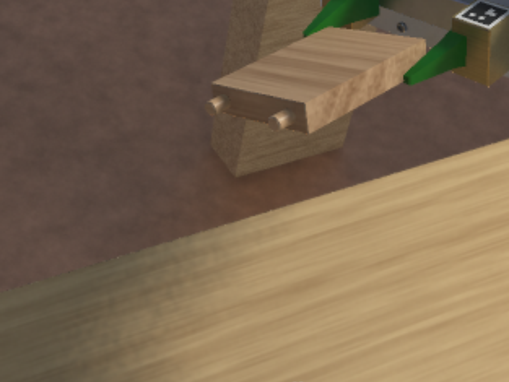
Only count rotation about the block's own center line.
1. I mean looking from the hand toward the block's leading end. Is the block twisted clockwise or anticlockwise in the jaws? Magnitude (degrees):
Clockwise, 12 degrees

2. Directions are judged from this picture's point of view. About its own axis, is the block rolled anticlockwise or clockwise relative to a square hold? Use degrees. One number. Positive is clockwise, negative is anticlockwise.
-12

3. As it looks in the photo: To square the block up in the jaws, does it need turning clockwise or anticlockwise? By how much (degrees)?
Clockwise, 12 degrees
